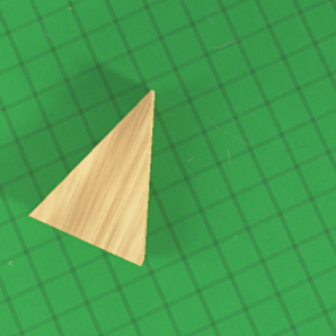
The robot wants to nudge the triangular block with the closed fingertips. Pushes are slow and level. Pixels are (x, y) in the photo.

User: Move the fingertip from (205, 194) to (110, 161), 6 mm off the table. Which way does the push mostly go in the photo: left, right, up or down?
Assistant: left

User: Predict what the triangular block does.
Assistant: It slides, and turns counterclockwise by about 25° (seen from above).
